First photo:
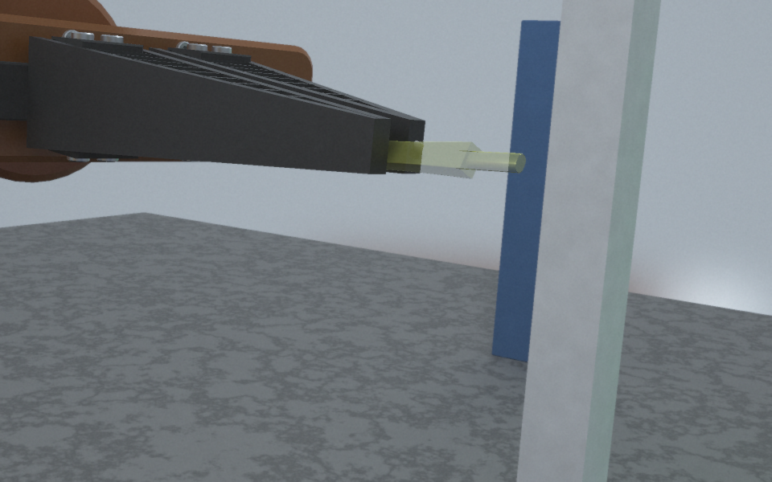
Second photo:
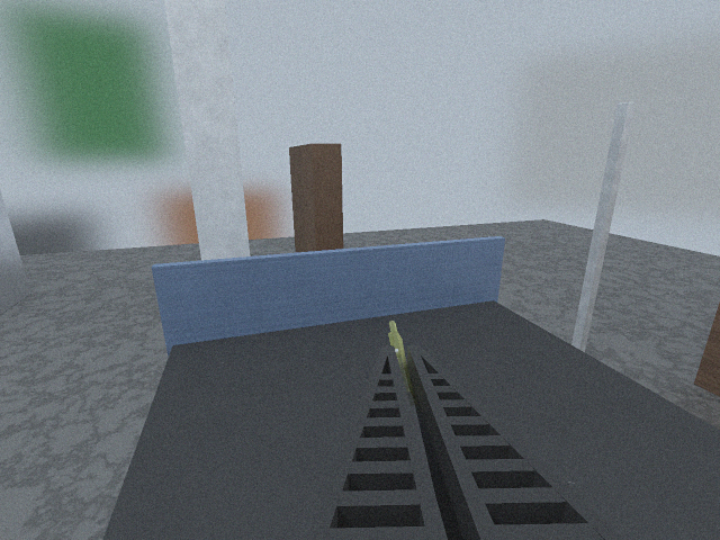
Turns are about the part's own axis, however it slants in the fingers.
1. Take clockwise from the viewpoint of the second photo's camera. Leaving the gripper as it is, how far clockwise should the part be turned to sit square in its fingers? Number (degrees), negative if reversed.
+30
